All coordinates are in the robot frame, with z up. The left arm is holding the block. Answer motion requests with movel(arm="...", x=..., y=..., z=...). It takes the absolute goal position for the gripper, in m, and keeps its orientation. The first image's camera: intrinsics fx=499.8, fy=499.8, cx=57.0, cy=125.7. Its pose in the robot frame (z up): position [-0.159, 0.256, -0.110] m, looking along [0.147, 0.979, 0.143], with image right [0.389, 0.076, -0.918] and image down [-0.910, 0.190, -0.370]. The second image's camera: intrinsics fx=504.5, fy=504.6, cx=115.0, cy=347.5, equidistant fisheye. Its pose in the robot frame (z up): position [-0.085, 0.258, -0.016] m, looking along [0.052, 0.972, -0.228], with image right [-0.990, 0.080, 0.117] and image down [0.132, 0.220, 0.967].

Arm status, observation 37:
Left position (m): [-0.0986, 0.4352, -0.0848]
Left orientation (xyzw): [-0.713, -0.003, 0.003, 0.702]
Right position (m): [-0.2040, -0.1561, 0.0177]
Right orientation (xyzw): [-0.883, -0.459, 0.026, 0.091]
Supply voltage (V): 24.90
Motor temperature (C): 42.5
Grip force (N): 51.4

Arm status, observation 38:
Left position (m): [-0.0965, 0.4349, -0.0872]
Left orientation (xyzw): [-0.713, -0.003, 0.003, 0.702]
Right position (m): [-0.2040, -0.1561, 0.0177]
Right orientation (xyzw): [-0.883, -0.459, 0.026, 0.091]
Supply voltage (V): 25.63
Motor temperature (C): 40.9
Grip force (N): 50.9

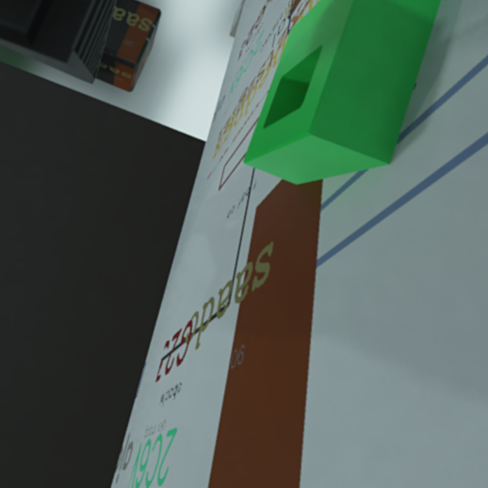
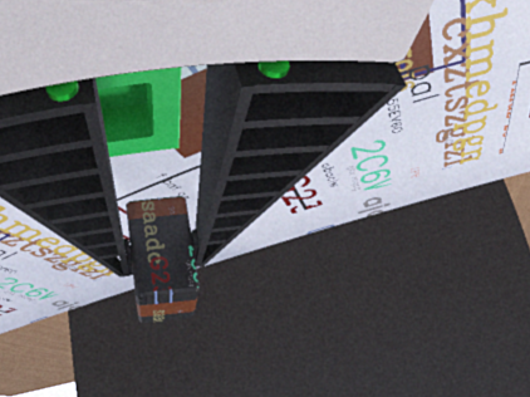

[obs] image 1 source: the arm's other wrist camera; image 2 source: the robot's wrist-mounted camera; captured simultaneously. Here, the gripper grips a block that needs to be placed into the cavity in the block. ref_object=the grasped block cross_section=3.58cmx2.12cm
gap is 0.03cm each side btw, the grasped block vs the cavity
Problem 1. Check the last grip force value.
50.9 N
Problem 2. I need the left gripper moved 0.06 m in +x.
movel(arm="left", x=-0.0365, y=0.4349, z=-0.0872)
